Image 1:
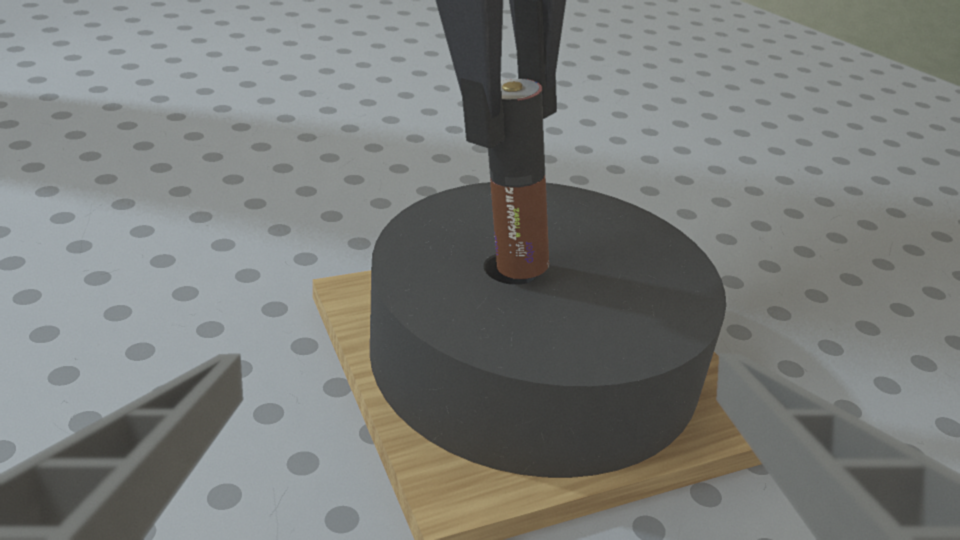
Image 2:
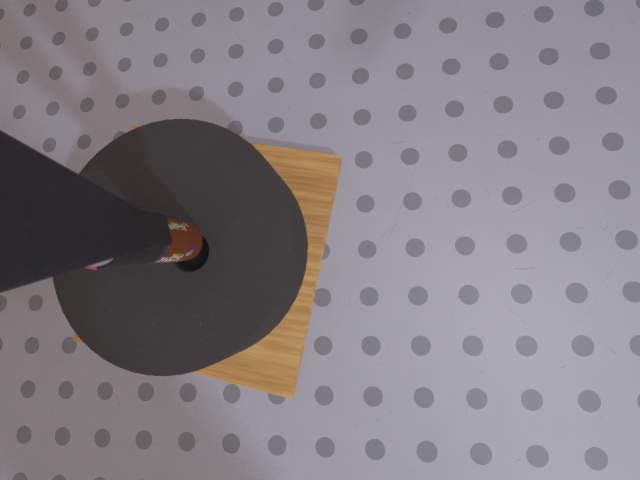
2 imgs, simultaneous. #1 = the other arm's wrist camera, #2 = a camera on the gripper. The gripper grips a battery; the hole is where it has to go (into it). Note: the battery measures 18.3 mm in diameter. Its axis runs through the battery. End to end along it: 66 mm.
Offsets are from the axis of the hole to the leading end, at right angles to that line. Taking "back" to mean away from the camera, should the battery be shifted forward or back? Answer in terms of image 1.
back
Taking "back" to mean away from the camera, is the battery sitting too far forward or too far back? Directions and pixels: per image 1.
too far forward
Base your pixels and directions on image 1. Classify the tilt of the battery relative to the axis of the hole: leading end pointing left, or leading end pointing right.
Right
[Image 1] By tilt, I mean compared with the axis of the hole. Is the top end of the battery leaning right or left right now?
Left
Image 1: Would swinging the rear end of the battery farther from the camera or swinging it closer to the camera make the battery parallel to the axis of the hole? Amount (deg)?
Closer, 1°
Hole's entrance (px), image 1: (511,268)
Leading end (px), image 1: (523,265)
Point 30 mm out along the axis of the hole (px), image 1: (520,194)
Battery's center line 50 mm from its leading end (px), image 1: (515,133)
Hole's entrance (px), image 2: (189,251)
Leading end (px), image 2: (183,241)
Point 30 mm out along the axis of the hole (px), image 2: (152,244)
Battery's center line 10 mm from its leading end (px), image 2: (174,240)
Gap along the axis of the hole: 3.7 mm
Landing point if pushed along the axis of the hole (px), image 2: (187,242)
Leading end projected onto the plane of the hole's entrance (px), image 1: (521,274)
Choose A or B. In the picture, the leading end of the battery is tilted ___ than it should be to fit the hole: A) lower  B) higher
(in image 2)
B
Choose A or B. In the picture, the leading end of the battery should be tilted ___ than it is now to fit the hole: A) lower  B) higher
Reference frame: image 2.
A
